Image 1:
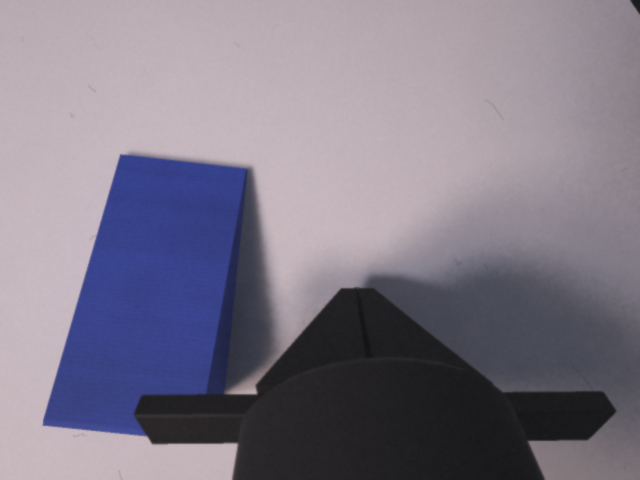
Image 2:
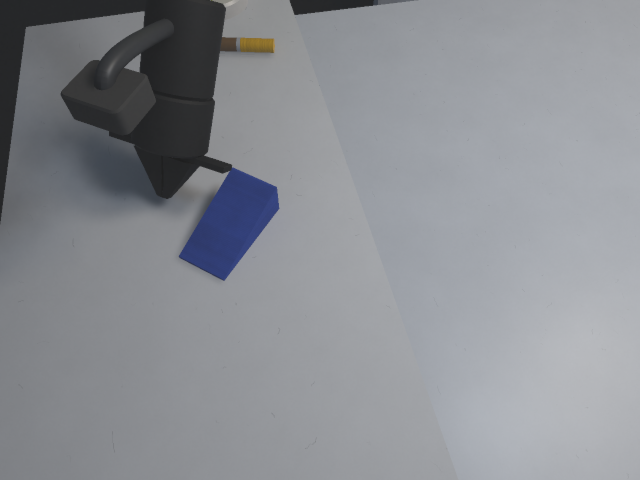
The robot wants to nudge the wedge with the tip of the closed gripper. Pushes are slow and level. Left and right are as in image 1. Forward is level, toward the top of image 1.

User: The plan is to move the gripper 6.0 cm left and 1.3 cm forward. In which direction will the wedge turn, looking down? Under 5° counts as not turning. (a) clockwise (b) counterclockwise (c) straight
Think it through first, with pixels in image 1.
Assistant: The push goes from [356, 293] to [194, 258].
In image 1, it goes mostly left.
The center of mass is at [159, 314].
The push's line passes above the center of mass.
Pushing left, above the center of mass, turns it counterclockwise.
Answer: b
